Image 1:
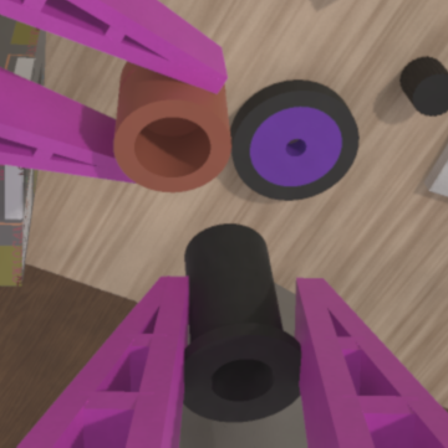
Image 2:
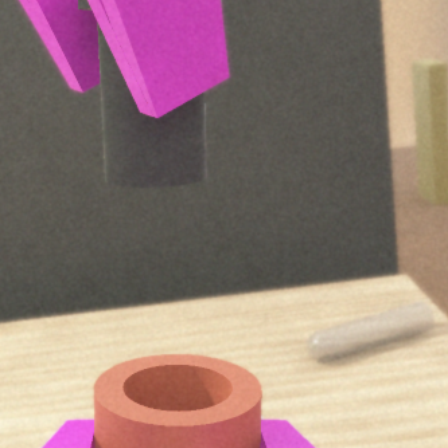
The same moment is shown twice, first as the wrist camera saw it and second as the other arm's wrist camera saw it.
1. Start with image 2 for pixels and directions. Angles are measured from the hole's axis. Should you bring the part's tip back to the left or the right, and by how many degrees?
The left, 1.9°
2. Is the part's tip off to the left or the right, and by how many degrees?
The right, 1.9°
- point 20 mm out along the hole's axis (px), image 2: (178, 243)
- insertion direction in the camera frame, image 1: [-0.05, -0.54, 0.84]
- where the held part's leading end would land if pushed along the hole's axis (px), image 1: (218, 154)
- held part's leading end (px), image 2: (155, 178)
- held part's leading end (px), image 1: (226, 254)
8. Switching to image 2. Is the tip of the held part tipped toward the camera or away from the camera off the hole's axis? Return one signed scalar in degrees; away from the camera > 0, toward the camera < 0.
-1.2
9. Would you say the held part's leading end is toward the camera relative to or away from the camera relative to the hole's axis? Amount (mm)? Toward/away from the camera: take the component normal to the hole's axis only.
8 mm away
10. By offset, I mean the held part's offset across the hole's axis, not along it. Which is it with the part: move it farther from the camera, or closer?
Move it closer to the camera, 8 mm.
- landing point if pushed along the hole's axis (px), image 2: (156, 361)
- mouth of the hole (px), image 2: (177, 386)
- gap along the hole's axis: 27 mm
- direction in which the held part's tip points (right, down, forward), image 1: [-0.08, -0.52, 0.85]
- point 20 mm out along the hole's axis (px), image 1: (172, 219)
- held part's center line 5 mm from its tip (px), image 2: (154, 141)
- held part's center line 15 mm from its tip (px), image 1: (235, 325)
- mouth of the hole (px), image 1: (172, 148)
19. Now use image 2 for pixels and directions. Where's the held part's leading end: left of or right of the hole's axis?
left
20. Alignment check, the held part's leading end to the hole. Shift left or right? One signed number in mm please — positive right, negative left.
+3
